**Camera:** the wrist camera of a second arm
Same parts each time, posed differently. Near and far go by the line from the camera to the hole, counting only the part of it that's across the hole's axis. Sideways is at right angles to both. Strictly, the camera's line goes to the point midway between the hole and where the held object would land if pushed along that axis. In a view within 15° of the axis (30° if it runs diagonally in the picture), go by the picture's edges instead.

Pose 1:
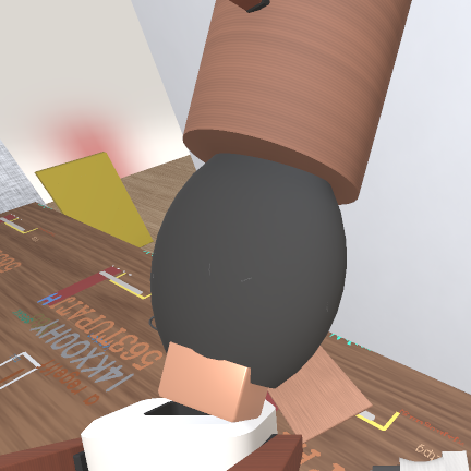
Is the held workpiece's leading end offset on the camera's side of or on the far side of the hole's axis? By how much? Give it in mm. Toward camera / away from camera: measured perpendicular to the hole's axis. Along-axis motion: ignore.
camera's side, 14 mm

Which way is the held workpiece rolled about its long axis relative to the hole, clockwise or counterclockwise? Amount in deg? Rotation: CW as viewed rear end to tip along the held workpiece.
clockwise, 13°

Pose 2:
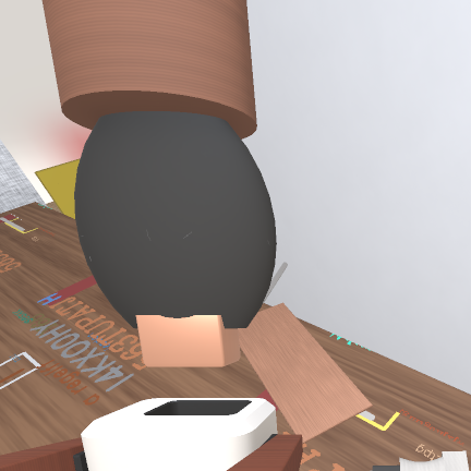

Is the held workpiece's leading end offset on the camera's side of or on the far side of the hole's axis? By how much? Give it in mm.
0 mm

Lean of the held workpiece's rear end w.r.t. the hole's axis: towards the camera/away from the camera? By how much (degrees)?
0°

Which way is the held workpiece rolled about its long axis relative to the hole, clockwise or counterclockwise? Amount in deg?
0°

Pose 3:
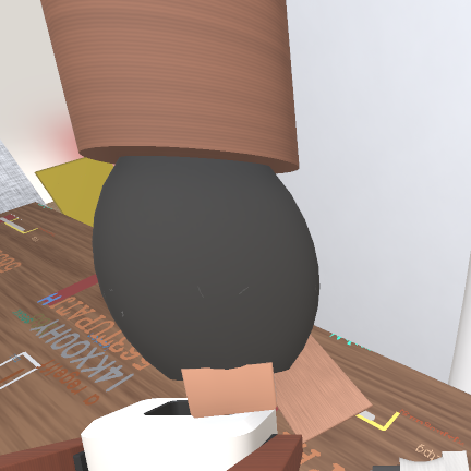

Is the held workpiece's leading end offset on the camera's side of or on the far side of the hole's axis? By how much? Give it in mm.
camera's side, 6 mm

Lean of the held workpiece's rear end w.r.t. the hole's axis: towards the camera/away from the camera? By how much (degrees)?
towards, 7°

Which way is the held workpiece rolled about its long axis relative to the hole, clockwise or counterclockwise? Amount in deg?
counterclockwise, 16°
